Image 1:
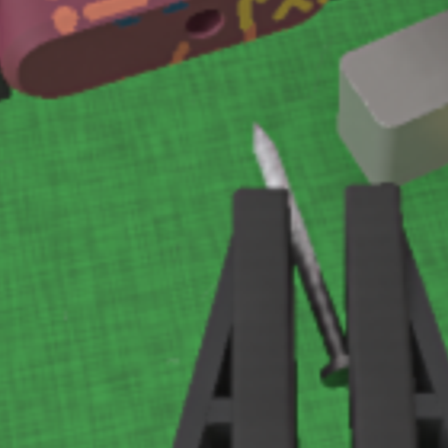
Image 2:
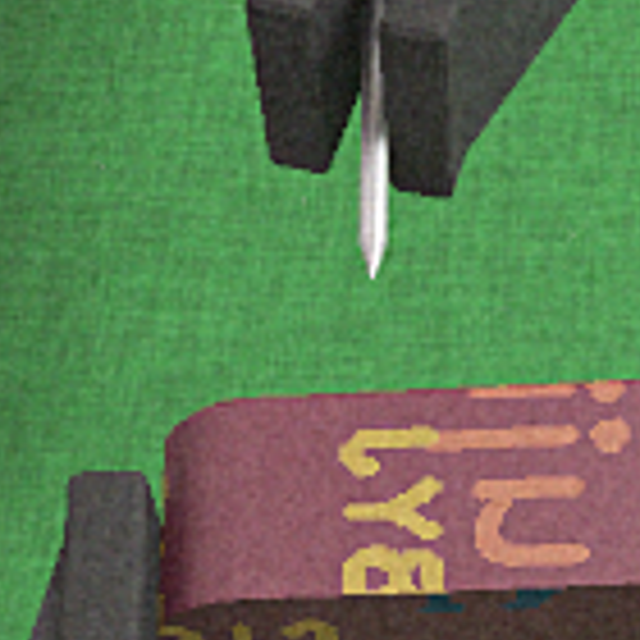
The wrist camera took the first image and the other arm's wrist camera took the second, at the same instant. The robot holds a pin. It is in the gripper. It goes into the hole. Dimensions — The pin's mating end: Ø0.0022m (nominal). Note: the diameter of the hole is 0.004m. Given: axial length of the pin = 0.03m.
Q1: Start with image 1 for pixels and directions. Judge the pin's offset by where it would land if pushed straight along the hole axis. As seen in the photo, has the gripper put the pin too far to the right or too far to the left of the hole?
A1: It has put it too far to the right.
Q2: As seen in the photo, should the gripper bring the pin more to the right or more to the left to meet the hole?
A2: It should bring it more to the left.
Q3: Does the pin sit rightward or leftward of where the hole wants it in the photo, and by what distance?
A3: Rightward, 1.1 mm
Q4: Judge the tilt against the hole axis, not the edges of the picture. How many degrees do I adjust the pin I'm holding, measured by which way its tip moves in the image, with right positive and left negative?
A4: -2°
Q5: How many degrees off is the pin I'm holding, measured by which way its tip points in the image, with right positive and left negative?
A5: 2°
